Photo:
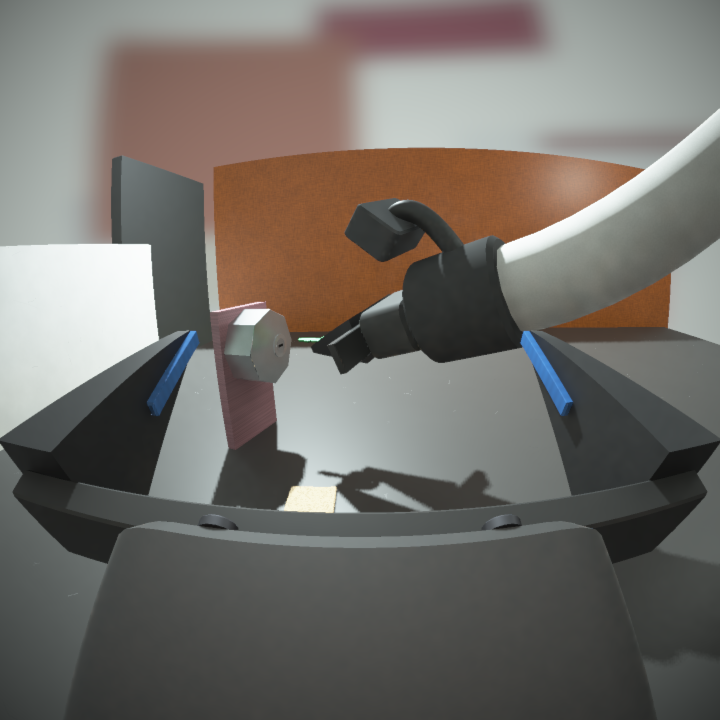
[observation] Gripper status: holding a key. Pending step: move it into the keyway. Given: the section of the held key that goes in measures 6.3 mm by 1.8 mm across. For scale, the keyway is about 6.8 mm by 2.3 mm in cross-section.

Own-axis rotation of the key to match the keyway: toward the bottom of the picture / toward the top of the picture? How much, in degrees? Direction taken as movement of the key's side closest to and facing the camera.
Hard to tell from this view: probably between 20° up and 39° down. A closer look or another angle would help.

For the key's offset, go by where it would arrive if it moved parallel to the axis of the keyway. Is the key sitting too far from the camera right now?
Yes

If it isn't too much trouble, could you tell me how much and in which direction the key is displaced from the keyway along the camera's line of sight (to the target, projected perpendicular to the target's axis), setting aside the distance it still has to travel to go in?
7 mm away from the camera
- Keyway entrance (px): (280, 345)
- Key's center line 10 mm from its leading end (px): (309, 340)
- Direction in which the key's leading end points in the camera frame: [-0.94, -0.04, 0.35]
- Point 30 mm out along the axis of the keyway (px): (312, 346)
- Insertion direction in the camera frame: [-0.94, -0.04, 0.35]
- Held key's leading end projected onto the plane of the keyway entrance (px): (285, 339)
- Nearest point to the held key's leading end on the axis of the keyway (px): (294, 346)
